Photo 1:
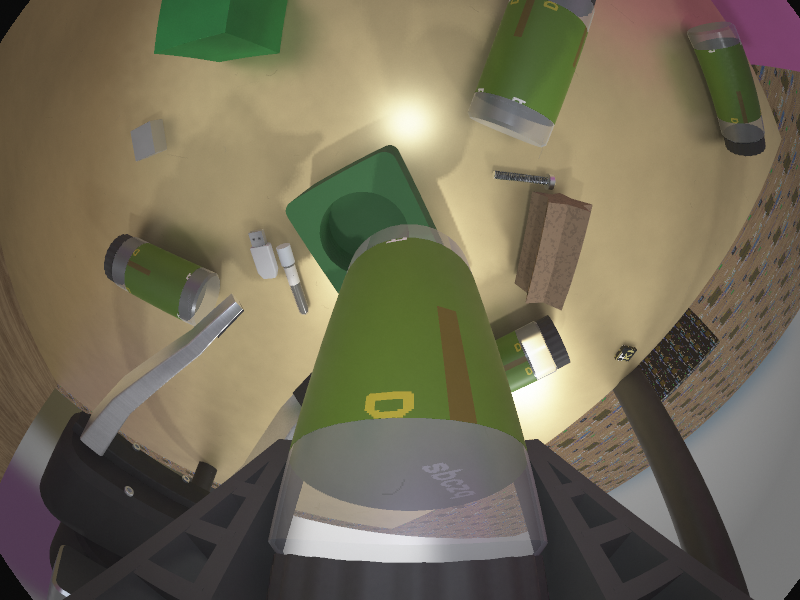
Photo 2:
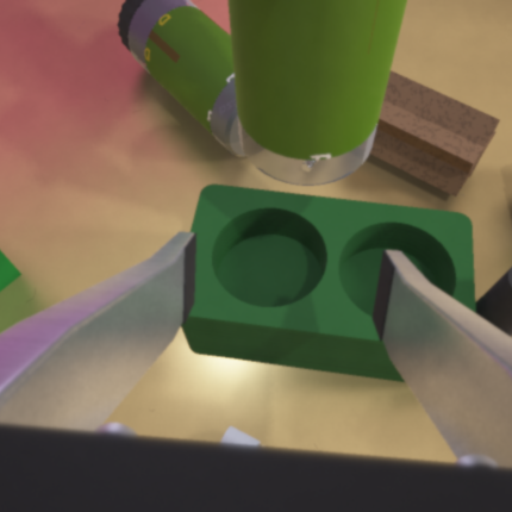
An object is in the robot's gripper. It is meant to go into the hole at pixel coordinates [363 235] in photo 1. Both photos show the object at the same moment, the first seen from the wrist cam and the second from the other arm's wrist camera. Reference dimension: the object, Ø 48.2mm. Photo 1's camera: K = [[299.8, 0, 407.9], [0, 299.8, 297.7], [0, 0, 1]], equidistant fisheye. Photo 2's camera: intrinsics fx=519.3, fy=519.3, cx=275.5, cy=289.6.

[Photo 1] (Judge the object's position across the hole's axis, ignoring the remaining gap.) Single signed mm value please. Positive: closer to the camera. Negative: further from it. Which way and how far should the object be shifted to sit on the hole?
-5.3
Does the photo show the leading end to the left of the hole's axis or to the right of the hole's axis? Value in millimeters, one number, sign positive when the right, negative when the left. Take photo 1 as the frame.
24.2
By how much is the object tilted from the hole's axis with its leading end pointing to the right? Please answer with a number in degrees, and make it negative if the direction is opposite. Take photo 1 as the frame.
0
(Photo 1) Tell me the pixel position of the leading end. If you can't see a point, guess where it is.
(409, 280)
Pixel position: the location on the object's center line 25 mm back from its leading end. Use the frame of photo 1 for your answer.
(409, 318)
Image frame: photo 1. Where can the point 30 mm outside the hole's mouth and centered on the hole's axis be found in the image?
(354, 260)
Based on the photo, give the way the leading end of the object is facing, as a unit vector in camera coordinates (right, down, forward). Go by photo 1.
[0.01, -0.55, 0.83]
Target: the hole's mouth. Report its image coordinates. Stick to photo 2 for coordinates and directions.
(269, 255)
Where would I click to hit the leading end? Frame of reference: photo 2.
(305, 136)
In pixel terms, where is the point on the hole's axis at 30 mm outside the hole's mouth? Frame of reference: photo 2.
(269, 213)
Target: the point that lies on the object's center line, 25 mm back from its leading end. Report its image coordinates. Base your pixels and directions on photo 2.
(310, 80)
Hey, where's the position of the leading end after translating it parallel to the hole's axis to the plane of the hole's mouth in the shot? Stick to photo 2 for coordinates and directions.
(299, 214)
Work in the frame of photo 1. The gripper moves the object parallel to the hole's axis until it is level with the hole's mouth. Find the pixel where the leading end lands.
(409, 234)
